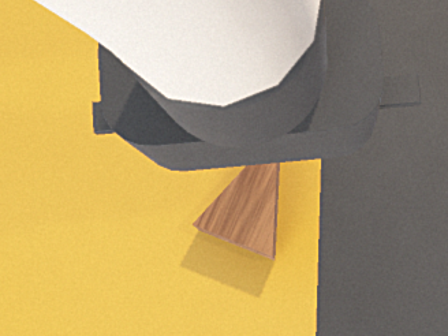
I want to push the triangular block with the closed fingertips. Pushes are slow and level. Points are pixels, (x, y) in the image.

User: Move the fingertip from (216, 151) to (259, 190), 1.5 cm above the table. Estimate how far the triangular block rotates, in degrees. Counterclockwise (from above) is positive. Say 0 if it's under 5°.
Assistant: -36
